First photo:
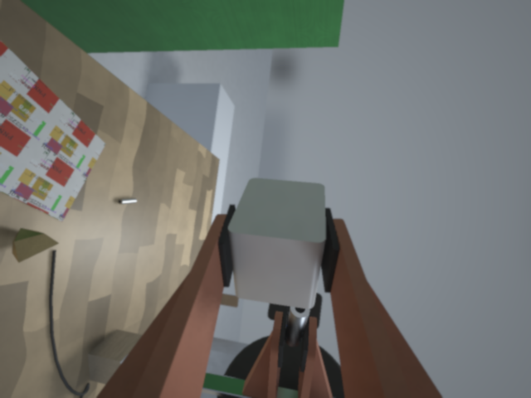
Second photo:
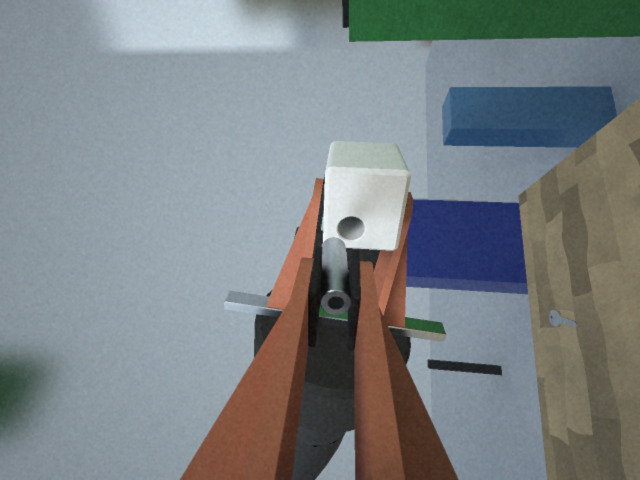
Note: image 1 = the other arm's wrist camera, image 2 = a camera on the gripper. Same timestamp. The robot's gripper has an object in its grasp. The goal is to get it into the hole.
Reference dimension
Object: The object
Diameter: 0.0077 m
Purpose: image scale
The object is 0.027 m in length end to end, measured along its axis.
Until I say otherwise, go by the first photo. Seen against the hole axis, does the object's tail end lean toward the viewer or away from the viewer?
away
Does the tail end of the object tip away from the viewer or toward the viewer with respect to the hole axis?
away
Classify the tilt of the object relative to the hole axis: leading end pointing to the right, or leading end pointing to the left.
right
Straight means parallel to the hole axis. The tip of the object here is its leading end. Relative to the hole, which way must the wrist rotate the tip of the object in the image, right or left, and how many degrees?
Left, 3.4 degrees
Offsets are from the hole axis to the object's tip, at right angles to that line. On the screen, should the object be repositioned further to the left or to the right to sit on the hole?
It should be repositioned further to the left.
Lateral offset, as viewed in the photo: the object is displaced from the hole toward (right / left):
Right
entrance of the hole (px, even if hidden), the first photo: (287, 286)
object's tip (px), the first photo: (300, 308)
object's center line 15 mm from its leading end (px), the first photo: (295, 325)
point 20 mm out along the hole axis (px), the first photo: (284, 316)
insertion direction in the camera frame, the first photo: [0.00, -0.82, -0.57]
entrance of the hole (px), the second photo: (351, 229)
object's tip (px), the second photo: (333, 247)
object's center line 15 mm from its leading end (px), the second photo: (334, 274)
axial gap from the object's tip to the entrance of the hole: 13.2 mm
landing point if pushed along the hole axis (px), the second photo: (335, 227)
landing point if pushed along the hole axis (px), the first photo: (302, 287)
